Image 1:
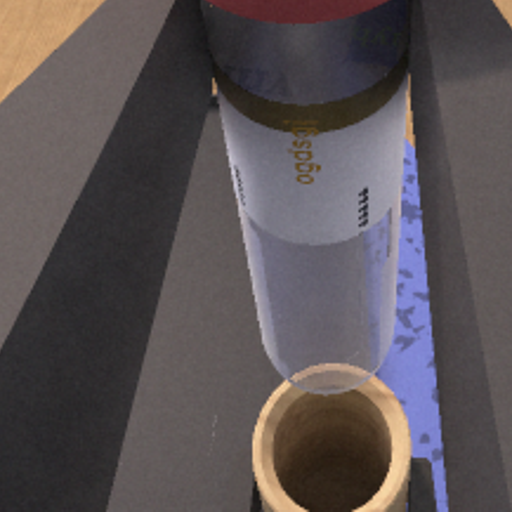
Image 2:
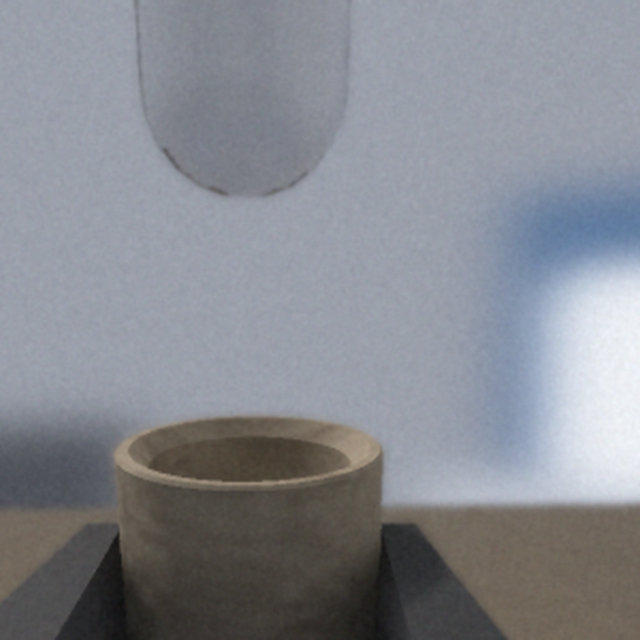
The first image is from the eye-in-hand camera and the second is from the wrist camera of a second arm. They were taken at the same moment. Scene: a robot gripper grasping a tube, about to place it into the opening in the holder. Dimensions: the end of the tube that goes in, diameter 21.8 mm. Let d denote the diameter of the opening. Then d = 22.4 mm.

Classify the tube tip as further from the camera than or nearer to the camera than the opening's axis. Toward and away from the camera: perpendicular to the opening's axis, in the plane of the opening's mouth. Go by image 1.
further
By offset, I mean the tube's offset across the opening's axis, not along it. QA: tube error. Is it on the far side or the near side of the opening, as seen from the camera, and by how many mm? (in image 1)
Far side, 7 mm
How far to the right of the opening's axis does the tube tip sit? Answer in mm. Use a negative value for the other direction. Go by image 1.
+1
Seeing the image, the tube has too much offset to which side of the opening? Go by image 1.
The right
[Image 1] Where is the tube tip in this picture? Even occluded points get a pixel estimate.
(329, 347)
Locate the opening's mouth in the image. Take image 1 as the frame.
(332, 443)
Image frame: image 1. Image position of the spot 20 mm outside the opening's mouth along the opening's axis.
(329, 403)
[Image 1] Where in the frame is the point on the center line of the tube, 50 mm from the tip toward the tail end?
(319, 191)
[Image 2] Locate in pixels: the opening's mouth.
(250, 445)
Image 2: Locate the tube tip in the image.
(246, 197)
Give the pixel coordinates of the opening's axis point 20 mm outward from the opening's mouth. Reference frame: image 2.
(246, 254)
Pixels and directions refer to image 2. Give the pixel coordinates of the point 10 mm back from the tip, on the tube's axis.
(244, 94)
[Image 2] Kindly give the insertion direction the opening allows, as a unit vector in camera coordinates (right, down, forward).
[0.00, 0.94, 0.34]
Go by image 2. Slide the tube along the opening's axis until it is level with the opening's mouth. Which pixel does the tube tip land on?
(250, 429)
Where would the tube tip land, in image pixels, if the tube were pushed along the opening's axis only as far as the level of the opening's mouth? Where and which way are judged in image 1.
(333, 403)
